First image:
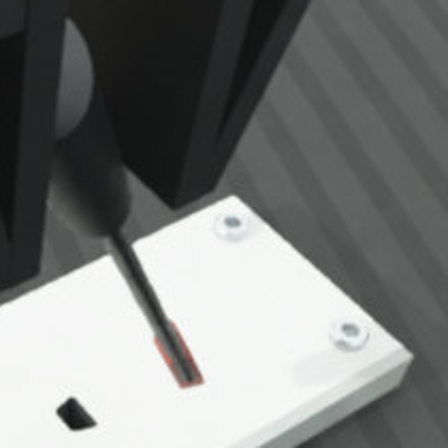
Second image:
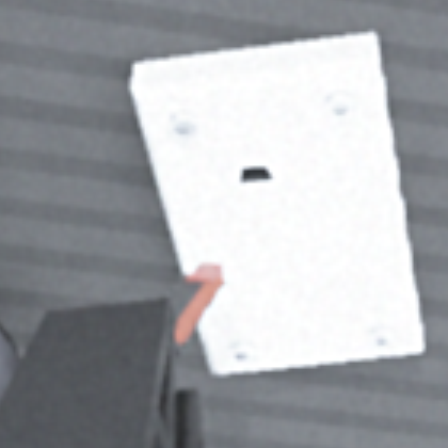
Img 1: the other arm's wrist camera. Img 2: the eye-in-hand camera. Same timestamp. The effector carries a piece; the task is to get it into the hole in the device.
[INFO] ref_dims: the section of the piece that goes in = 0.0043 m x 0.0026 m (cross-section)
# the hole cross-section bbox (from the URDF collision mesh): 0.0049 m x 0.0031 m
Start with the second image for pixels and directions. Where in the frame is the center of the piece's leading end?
(210, 270)

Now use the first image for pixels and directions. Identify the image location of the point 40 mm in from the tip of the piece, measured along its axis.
(76, 165)

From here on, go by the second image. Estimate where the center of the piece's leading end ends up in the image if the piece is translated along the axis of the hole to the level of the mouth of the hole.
(214, 222)

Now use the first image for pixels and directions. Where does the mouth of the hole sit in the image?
(74, 415)

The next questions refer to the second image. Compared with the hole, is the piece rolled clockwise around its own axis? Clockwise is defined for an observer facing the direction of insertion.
Yes

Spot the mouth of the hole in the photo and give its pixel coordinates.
(255, 174)

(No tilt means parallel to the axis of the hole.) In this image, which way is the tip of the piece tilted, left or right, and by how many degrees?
Right, 10 degrees

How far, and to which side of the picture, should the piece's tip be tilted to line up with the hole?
10° to the left

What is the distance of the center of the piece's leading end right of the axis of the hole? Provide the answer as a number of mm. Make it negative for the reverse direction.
-5.1

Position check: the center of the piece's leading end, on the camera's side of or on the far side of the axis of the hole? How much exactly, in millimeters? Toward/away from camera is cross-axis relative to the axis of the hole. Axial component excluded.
Far side, 9.0 mm

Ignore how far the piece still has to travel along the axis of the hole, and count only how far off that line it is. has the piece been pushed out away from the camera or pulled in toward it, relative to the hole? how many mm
pushed out away from the camera, 9.0 mm

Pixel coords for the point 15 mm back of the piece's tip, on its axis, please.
(185, 305)

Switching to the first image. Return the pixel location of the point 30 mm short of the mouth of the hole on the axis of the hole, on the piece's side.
(100, 193)

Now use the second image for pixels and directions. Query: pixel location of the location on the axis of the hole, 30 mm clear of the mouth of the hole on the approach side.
(248, 338)

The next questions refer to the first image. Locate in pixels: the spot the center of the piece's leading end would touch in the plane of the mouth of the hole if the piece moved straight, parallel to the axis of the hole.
(171, 429)

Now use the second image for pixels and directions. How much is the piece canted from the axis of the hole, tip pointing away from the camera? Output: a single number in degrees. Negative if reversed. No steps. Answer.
26

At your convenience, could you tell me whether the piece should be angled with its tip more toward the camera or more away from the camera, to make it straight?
Toward

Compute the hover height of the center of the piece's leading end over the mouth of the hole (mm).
9.3 mm

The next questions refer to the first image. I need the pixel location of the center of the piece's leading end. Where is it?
(185, 372)
